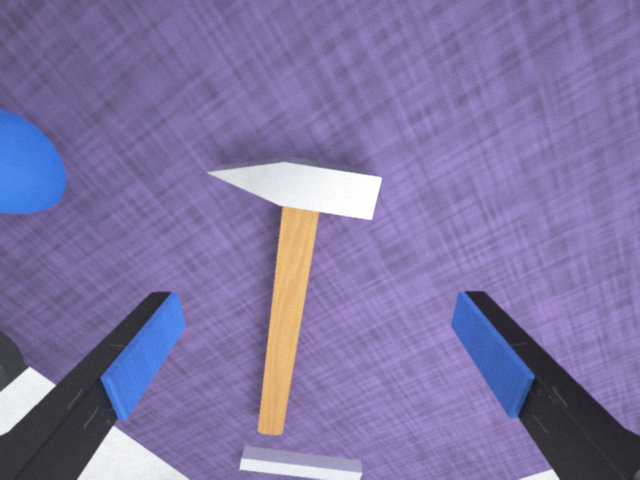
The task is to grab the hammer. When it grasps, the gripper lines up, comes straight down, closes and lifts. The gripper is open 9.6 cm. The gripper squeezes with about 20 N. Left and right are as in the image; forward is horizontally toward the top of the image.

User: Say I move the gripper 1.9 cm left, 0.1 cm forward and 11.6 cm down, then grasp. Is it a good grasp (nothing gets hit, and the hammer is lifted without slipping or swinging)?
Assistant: No.
